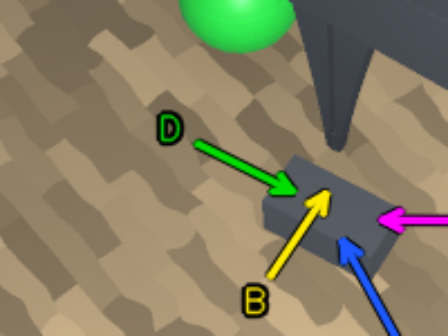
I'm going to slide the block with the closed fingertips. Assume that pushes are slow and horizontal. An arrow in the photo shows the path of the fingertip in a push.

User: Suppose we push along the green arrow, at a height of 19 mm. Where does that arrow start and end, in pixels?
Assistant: From (197, 143) to (292, 191)

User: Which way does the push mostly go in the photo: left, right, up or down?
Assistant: right

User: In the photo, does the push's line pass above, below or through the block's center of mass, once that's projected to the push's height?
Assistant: Through it

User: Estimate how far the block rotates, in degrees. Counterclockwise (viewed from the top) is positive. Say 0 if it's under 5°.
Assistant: 0
